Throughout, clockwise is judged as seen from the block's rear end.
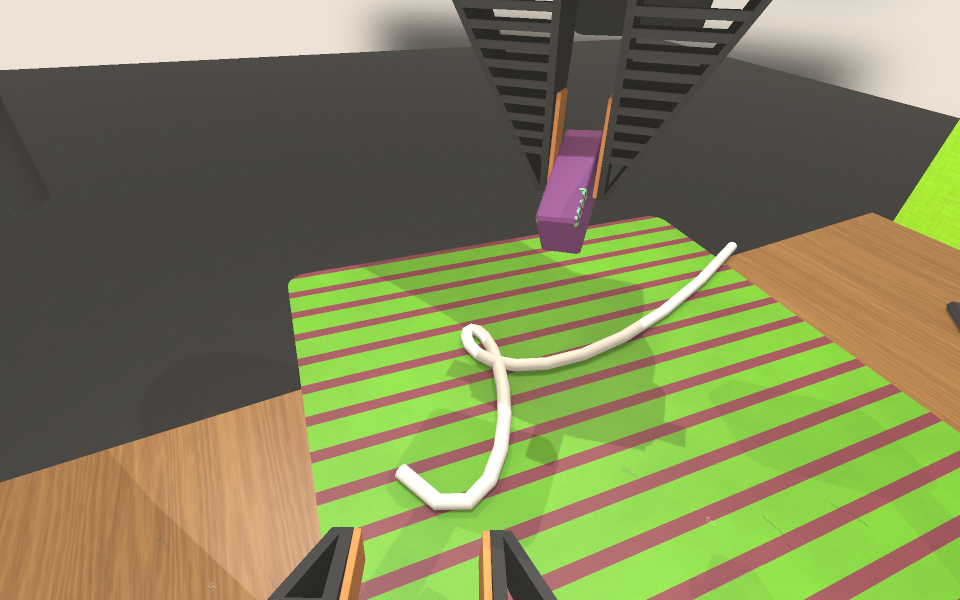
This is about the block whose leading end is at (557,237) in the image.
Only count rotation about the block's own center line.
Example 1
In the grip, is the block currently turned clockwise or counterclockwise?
clockwise
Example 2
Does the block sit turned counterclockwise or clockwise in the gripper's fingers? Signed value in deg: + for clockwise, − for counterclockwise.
6
